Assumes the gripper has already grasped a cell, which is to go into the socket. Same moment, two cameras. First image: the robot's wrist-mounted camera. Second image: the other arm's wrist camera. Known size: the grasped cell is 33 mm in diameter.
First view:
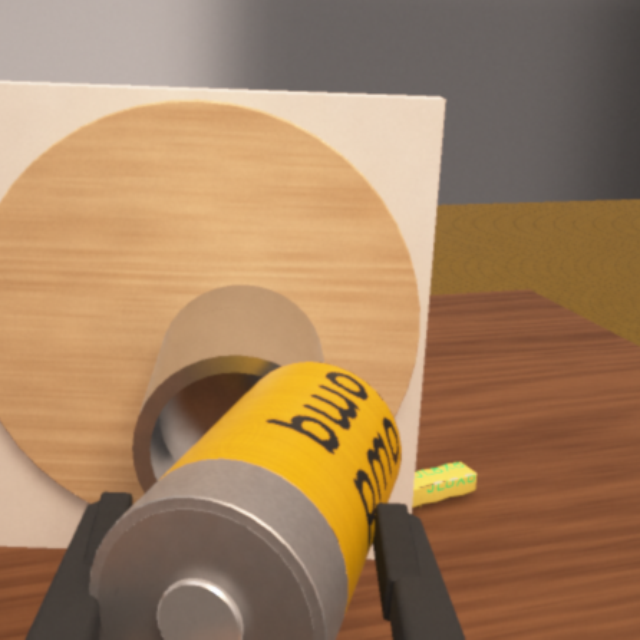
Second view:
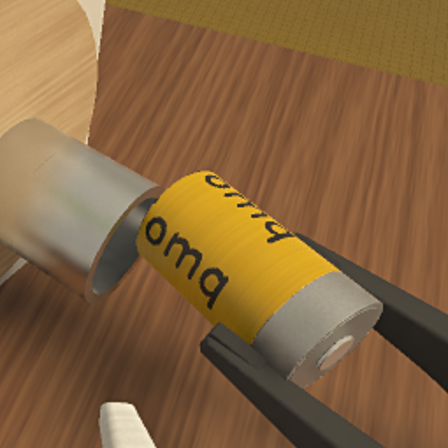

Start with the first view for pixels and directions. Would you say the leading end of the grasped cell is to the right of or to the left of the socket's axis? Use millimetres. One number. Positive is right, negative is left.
16

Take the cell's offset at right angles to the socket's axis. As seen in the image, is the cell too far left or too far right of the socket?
Too far right

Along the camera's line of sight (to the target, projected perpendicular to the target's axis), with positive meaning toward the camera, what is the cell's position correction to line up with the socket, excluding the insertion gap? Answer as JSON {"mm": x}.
{"mm": -5}

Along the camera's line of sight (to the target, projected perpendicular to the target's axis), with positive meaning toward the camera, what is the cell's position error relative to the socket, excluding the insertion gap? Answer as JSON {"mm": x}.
{"mm": 5}

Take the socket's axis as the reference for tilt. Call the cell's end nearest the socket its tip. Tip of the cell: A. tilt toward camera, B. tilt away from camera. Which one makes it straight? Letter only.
A

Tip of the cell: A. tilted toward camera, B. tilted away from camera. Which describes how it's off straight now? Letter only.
B

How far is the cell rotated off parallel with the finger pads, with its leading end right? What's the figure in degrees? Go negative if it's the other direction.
17
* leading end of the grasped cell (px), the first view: [317, 443]
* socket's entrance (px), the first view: [235, 451]
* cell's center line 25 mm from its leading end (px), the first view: [281, 498]
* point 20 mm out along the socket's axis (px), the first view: [231, 505]
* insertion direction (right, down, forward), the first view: [0.01, -0.22, 0.98]
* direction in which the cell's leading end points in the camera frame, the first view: [0.31, -0.13, 0.94]
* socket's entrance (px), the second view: [126, 247]
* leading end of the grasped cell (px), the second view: [178, 216]
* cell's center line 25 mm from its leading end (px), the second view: [234, 265]
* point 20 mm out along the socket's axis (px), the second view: [180, 280]
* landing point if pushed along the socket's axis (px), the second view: [158, 205]
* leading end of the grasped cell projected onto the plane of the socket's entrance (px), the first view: [315, 426]
